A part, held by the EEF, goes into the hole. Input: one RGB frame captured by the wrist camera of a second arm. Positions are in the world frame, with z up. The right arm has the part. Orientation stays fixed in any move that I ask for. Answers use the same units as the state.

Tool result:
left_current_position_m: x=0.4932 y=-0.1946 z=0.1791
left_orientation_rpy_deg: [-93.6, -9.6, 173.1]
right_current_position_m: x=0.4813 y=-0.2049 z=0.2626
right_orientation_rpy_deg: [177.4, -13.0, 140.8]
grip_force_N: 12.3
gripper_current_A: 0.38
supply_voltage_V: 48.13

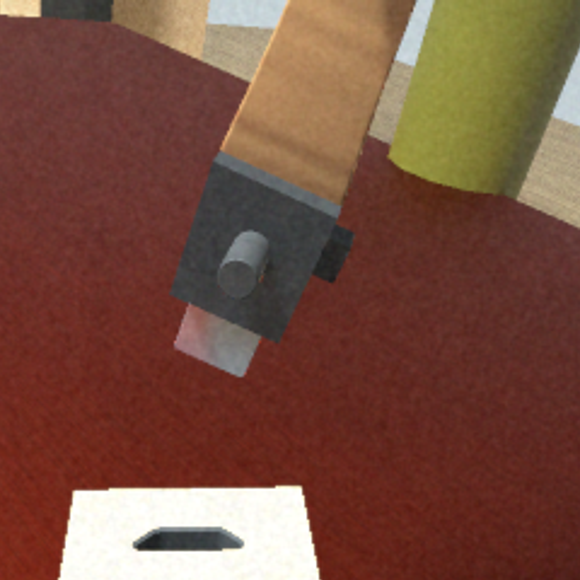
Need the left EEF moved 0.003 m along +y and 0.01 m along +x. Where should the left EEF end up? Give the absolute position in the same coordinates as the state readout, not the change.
x=0.5032 y=-0.1916 z=0.1791
